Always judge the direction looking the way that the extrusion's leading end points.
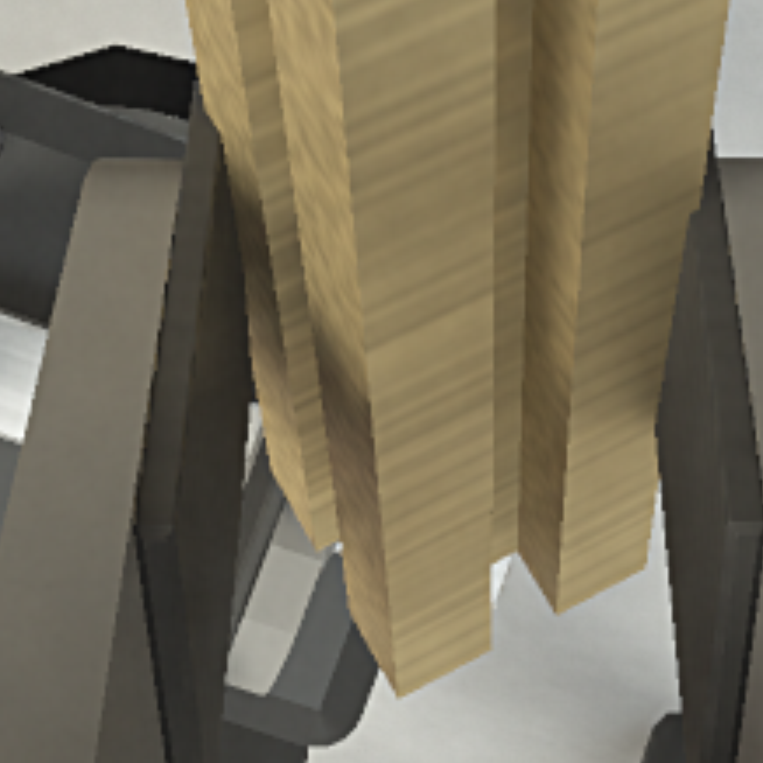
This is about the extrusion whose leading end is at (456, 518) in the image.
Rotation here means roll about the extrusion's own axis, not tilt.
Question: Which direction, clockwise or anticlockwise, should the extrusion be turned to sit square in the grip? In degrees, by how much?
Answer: 28° clockwise
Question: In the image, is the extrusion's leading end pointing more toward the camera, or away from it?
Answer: Away
